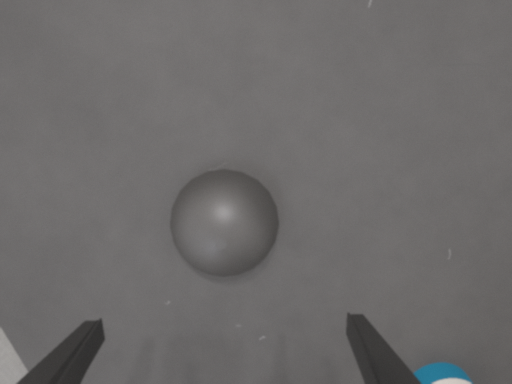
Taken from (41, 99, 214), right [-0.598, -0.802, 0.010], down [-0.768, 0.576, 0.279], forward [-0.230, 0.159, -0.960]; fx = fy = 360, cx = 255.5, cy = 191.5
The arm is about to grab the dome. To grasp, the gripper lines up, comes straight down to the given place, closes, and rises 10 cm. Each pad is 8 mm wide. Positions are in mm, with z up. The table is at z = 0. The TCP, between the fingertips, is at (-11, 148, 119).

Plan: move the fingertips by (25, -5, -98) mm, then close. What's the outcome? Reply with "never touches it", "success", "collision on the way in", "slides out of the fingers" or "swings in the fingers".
never touches it
